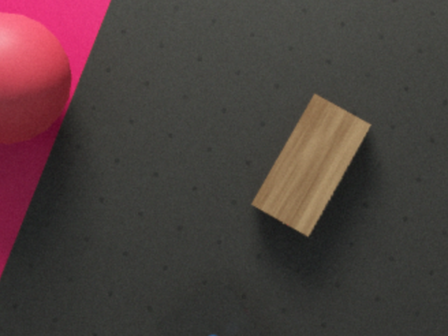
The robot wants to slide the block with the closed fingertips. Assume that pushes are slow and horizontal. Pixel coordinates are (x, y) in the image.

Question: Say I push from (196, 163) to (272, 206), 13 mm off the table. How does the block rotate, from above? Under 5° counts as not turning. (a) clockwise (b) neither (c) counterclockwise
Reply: c
